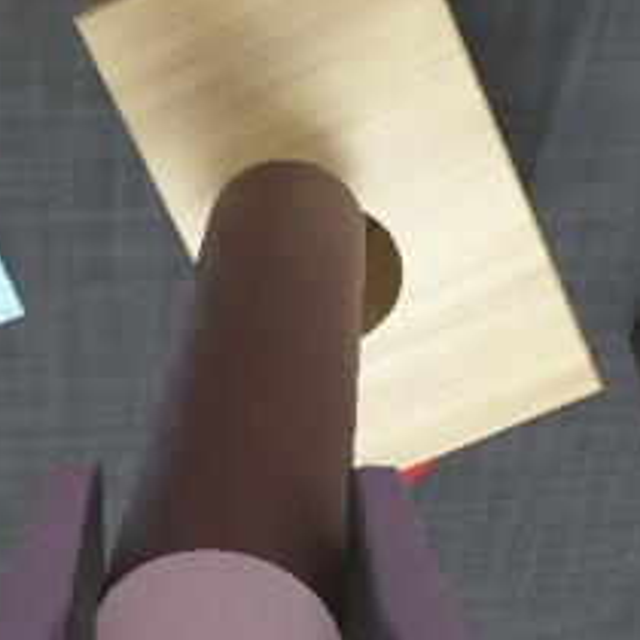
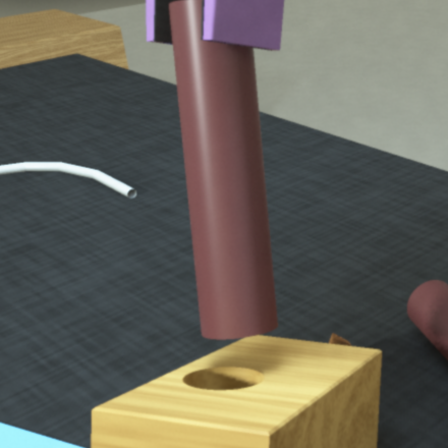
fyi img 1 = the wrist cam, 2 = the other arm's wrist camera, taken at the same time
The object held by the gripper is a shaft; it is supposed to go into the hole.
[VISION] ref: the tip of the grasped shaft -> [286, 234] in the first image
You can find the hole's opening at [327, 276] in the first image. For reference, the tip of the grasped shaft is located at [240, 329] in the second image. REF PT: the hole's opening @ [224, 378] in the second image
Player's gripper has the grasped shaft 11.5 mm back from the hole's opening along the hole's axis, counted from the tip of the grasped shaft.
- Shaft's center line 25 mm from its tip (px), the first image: [273, 310]
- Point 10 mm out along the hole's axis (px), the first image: [330, 299]
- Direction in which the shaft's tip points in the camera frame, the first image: [0.09, -0.45, 0.89]
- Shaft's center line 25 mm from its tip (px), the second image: [232, 248]
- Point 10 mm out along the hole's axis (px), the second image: [225, 344]
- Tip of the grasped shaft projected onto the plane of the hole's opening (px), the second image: [239, 366]
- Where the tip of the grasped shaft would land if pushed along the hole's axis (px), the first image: [284, 210]
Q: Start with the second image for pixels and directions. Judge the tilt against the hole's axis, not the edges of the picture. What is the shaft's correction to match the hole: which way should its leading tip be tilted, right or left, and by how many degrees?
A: Left, 7 degrees
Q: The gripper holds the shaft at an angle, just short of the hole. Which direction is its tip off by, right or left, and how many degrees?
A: Right, 7 degrees
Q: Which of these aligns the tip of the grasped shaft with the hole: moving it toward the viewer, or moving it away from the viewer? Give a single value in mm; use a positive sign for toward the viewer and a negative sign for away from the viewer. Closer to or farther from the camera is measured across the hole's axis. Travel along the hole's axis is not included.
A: 11.3
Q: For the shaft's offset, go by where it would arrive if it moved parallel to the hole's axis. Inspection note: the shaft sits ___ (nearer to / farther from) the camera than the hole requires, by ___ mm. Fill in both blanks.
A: Farther from, 11.3 mm
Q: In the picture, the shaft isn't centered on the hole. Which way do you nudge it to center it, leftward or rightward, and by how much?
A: Leftward, 4.1 mm
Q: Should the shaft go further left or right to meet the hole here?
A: left
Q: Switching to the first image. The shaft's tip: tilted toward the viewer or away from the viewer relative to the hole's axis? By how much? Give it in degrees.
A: Toward, 4 deg
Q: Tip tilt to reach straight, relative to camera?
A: 4° away from the camera.
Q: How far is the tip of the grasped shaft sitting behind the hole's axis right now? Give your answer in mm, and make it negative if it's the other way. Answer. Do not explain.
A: -11.0
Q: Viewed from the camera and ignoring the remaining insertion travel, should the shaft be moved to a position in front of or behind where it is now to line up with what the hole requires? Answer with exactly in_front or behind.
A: behind
